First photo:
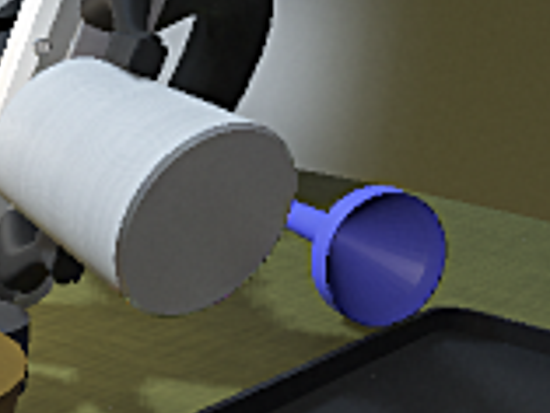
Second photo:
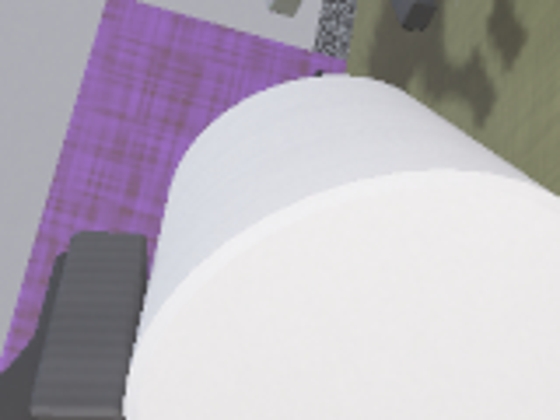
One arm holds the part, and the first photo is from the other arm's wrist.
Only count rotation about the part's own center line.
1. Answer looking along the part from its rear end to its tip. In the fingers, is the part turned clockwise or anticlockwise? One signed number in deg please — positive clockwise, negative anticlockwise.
-22

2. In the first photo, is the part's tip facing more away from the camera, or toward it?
Toward
